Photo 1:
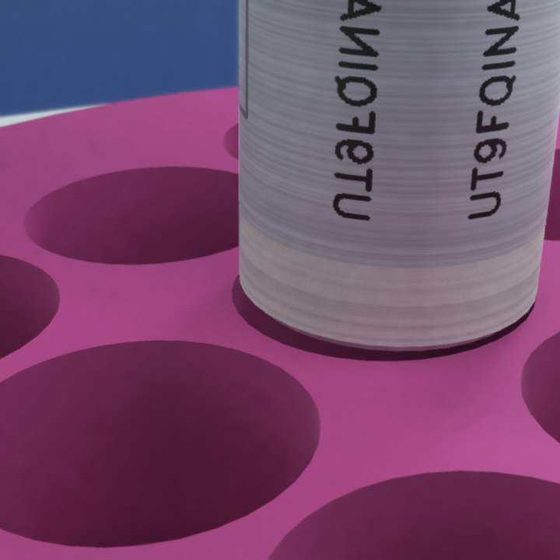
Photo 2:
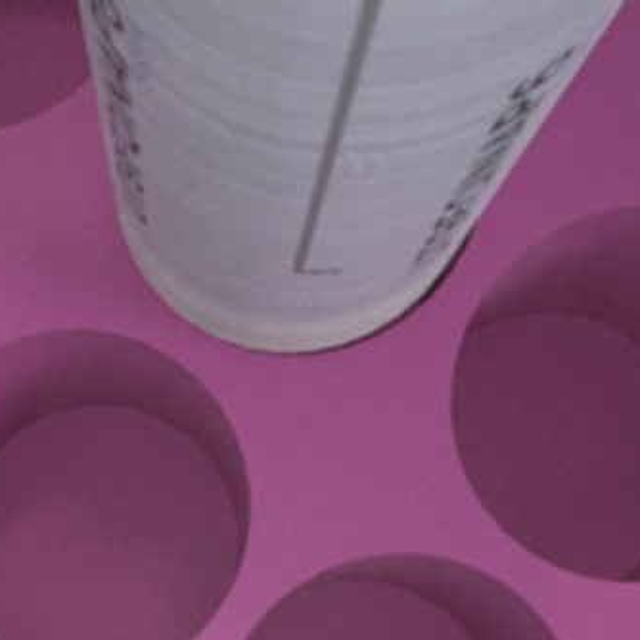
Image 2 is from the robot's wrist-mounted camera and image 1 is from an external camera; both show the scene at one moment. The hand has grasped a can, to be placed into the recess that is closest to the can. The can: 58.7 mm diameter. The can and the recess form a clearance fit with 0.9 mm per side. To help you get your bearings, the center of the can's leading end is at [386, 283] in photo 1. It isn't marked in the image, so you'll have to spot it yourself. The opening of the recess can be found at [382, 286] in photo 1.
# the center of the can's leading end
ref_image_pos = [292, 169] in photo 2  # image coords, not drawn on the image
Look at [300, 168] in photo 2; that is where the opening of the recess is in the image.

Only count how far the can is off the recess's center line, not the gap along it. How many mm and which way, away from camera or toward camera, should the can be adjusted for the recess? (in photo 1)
1 mm away from the camera.
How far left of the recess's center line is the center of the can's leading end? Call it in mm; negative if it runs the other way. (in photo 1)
-1
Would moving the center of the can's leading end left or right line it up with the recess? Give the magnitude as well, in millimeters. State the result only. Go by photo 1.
Left, 1 mm
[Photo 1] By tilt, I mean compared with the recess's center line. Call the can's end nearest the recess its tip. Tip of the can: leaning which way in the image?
Left
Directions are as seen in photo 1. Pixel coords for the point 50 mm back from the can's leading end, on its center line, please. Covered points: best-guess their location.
[401, 35]
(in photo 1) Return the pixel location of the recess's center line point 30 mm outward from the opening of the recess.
[383, 144]
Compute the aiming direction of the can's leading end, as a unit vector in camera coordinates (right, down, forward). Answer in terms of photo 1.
[-0.01, 0.90, 0.44]
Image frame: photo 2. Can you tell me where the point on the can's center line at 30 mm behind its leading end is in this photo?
[315, 63]
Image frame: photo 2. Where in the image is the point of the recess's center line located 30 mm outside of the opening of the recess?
[324, 52]
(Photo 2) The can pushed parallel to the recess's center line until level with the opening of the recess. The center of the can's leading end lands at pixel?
[291, 174]
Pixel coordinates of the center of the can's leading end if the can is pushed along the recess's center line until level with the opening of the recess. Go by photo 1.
[386, 289]
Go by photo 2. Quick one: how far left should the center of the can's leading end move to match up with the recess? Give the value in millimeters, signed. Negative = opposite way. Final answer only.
-1
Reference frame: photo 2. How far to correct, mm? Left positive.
-1 mm
